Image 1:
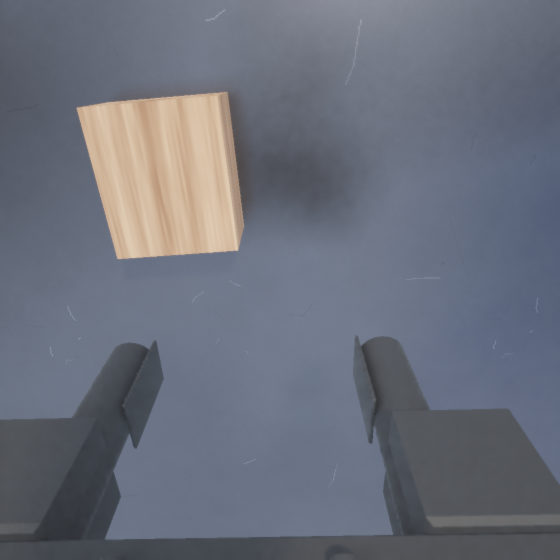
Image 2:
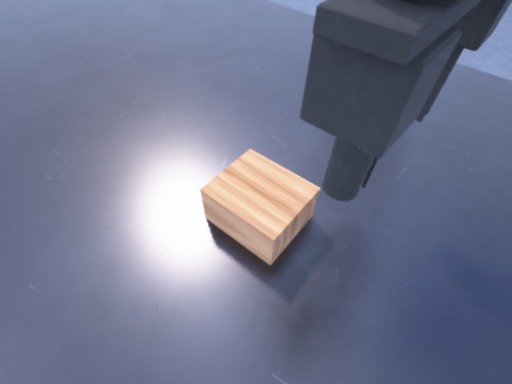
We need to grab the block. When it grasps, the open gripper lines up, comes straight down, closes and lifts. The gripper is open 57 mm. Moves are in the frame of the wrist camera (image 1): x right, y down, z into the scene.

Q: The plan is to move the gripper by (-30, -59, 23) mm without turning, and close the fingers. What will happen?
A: It's held firmly, and lifts cleanly.

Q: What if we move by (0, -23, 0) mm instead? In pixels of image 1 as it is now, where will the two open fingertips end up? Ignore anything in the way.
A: (160, 280) and (353, 275)

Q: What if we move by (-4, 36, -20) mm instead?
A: (119, 519) and (350, 515)

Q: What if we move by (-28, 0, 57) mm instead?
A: (133, 334) and (265, 331)

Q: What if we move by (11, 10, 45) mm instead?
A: (219, 363) and (361, 360)
